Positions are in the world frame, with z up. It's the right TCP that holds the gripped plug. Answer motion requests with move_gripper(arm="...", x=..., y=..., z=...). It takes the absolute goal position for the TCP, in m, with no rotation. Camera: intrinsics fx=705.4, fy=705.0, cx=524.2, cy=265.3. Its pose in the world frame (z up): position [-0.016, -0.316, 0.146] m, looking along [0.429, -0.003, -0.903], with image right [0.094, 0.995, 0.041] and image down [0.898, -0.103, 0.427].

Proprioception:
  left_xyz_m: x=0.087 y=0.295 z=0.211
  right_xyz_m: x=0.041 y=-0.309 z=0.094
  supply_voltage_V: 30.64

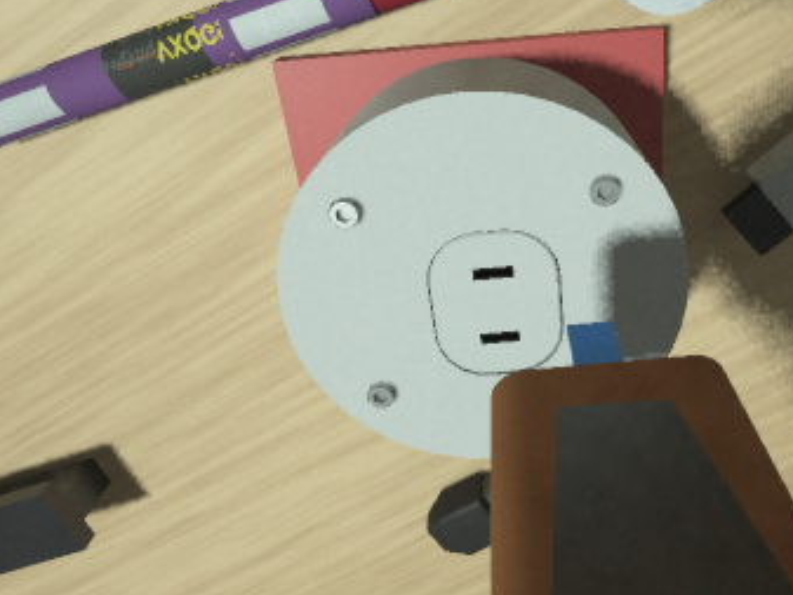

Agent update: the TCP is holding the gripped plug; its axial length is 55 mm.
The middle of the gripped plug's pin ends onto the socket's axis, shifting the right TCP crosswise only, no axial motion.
move_gripper(arm="right", x=0.041, y=-0.323, z=0.094)
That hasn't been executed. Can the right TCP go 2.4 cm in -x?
move_gripper(arm="right", x=0.017, y=-0.309, z=0.094)
